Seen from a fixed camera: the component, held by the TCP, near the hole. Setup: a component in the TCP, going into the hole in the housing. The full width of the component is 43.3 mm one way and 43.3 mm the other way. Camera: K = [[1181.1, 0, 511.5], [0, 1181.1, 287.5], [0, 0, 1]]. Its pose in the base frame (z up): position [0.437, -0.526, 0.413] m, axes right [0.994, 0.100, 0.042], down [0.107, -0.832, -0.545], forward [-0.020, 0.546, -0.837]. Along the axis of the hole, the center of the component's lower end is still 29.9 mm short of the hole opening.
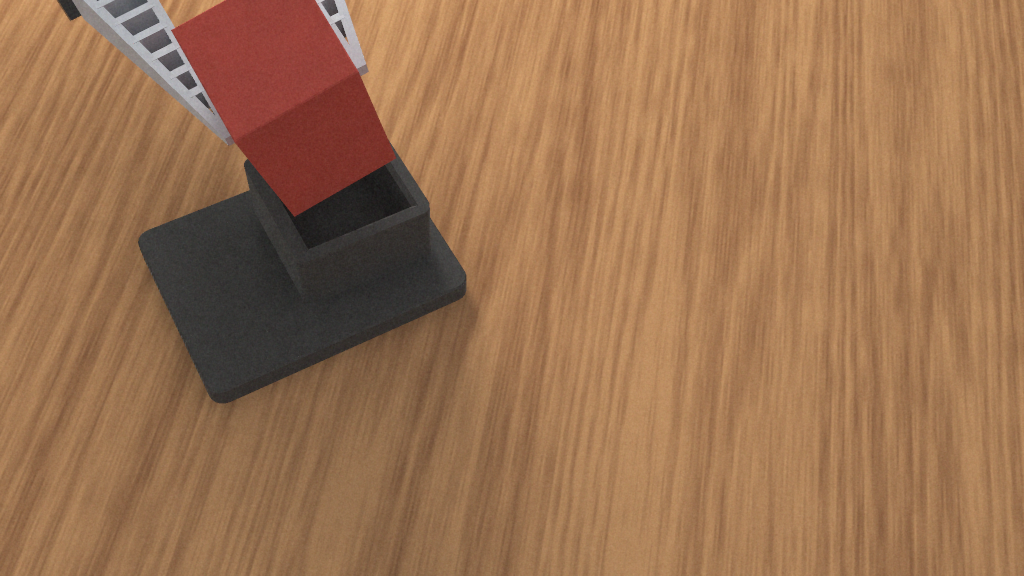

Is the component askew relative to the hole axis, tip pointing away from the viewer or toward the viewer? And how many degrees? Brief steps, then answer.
Tip at (318, 140)
50 mm back along its center line: (286, 88)
If it were straight, that would be at (304, 44)
The difference has a component of 34.9 px toward the viewer
At about 2.19 px/mm, that's 34.9 / 2.19 = 15.9 mm
Its upper end leans asin(15.9 / 50) = 19° that way, so its tip points away from the viewer
=> Away, 19 deg
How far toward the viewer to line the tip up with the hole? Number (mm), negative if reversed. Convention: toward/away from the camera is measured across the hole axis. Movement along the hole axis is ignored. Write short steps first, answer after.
Tip at (318, 140), hole at (336, 184)
Gap along the axis ≈ 29.9 mm
Pushed straight in, it lands at (325, 189)
Its miss has a component of 3.5 px toward the viewer
Scale that way ≈ 1.99 px/mm
Offset = 3.5 / 1.99 = 1.8 mm
=> -1.8
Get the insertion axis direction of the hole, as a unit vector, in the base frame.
[0.00, 0.00, -1.00]
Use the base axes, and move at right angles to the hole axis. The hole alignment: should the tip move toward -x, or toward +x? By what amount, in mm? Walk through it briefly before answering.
Move to the right ≈ 4.4 mm, along [0.96, 0.29, 0.00]
Move away from the viewer ≈ 1.8 mm, along [-0.29, 0.96, 0.00]
x: 4.4 × 0.96 + 1.8 × -0.29 = 3.7 mm
=> +x, 3.7 mm
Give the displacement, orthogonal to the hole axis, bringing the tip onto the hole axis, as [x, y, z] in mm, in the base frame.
[3.7, 3.0, 0.0]
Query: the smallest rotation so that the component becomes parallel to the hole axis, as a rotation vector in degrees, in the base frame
[-20, 3, 0]
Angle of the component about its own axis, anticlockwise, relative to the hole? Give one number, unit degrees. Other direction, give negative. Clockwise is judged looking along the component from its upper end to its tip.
1
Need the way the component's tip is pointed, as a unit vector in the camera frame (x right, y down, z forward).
[0.05, 0.22, 0.97]
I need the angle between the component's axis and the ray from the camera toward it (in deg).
23 deg
